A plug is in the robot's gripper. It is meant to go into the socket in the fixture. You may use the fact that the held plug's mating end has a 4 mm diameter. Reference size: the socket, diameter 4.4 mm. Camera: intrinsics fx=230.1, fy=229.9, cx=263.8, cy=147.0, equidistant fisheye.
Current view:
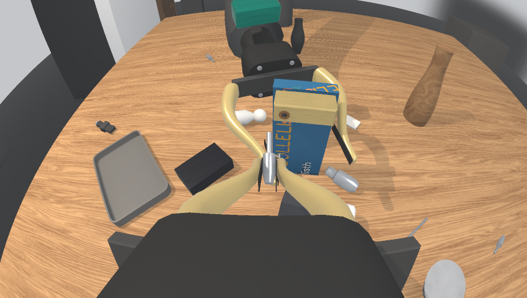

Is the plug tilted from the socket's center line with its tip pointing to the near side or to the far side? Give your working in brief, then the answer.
Tip at (269, 132)
30 mm back along its center line: (269, 171)
If it were straight, that would be at (263, 164)
The difference has a component of 7.3 px to the far side
At about 0.85 px/mm, that's 7.3 / 0.85 = 8.6 mm
Its tail end leans asin(8.6 / 30) = 17° that way, so its tip points to the near side
Answer: Near side
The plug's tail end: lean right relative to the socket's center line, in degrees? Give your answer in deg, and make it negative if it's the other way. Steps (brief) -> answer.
Tip at (269, 132)
30 mm back along its center line: (269, 171)
If it were straight, that would be at (263, 164)
The difference has a component of 6.2 px right
At about 1.48 px/mm, that's 6.2 / 1.48 = 4.2 mm
Its tail end leans asin(4.2 / 30) = 8° that way, so its tip points left
Answer: 8
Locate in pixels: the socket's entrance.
(284, 115)
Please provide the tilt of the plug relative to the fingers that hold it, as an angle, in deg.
52°
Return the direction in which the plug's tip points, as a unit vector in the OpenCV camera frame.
[0.02, -0.92, 0.40]
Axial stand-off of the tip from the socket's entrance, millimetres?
21.6 mm
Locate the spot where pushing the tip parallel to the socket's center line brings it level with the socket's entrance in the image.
(272, 113)
